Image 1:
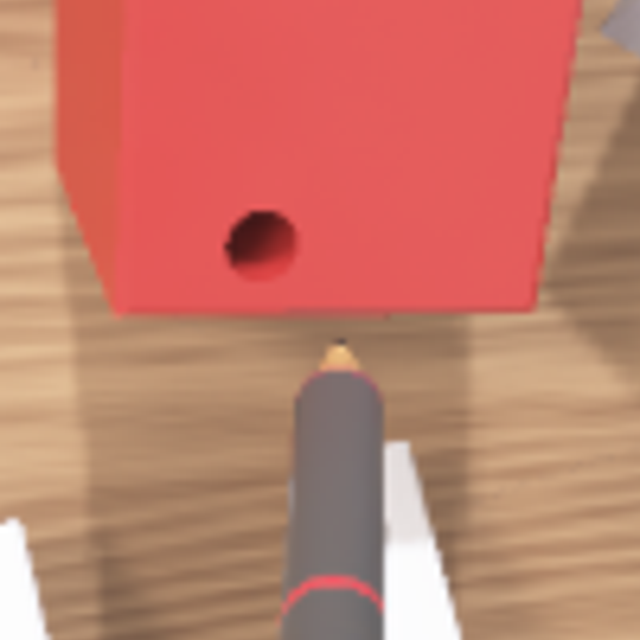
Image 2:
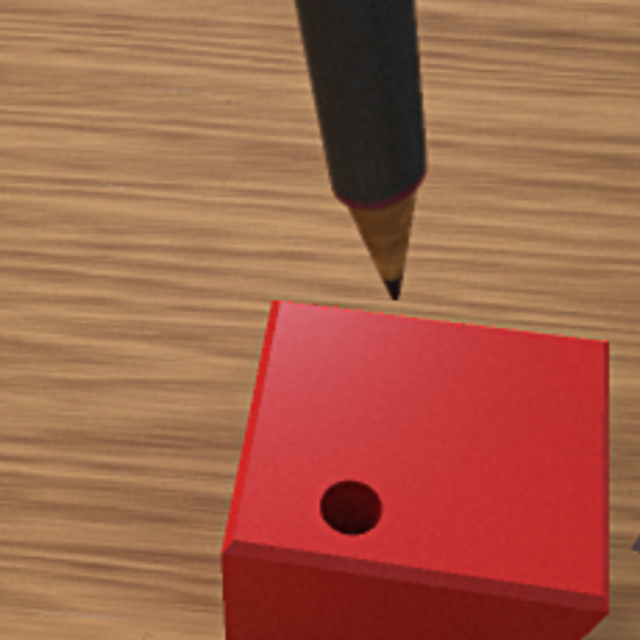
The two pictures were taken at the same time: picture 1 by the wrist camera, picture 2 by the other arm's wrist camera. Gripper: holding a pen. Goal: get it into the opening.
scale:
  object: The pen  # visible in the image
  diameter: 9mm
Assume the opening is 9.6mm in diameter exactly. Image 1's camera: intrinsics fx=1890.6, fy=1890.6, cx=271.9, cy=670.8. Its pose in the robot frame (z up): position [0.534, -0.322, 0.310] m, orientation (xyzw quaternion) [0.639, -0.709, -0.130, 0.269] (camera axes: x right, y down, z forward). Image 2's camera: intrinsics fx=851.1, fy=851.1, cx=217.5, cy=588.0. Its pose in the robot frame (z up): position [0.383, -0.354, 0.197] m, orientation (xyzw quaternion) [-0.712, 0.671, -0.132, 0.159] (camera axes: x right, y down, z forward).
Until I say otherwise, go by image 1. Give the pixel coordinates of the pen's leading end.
(340, 342)

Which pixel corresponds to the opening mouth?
(261, 246)

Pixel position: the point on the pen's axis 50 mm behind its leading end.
(334, 573)

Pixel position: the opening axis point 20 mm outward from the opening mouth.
(297, 304)

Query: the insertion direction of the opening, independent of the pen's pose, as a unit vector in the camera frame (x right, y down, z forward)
[-0.22, -0.53, 0.82]

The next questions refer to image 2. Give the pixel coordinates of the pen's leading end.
(395, 297)

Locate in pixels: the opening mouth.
(351, 507)

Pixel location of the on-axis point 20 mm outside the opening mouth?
(369, 432)

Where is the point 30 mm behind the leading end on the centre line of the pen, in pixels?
(359, 34)

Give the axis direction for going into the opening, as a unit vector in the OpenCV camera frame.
[0.03, 0.40, 0.91]

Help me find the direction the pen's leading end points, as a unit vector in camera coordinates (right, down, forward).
[0.28, 0.40, 0.87]

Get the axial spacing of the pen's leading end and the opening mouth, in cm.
4.08 cm

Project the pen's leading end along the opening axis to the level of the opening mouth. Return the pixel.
(351, 486)

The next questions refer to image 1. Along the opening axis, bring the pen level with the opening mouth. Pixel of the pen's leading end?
(261, 218)

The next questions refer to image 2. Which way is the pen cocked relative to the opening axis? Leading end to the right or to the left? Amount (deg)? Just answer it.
Right, 14.5°

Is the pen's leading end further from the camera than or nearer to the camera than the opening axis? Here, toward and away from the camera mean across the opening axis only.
Further

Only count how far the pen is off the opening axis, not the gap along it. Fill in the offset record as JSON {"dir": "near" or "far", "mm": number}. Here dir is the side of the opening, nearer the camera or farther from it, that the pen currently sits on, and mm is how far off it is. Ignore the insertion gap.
{"dir": "far", "mm": 3.7}
